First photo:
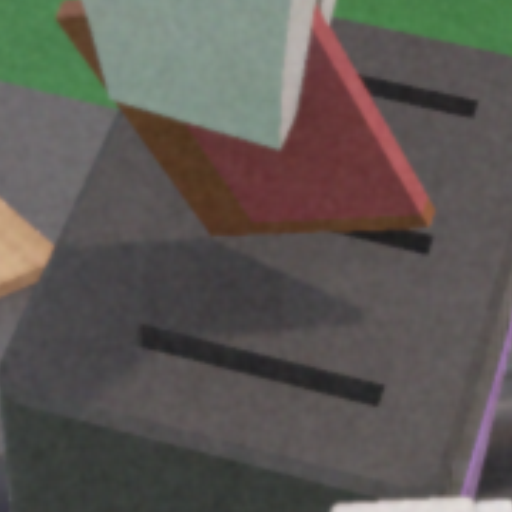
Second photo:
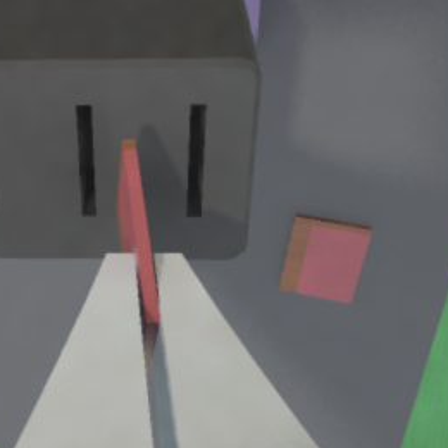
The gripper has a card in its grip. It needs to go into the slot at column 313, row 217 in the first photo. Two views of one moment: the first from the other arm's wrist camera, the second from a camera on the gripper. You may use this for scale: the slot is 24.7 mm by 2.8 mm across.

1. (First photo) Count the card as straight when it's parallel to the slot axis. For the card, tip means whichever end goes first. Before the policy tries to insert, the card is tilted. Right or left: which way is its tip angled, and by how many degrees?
Right, 27 degrees
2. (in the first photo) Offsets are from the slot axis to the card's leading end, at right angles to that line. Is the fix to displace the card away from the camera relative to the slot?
Yes
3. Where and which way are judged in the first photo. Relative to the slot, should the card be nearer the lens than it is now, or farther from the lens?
Farther
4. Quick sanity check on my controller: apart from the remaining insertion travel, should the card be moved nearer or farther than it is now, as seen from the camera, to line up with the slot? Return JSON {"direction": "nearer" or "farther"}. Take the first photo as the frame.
{"direction": "farther"}
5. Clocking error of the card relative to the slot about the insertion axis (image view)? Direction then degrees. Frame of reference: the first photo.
CW 2 deg
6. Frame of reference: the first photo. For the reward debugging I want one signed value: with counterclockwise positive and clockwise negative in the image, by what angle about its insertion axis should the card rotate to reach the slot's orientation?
2°
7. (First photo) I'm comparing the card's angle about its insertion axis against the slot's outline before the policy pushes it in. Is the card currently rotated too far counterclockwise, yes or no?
No.
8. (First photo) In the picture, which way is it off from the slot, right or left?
right
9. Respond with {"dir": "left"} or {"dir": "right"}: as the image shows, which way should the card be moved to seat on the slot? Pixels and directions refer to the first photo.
{"dir": "left"}
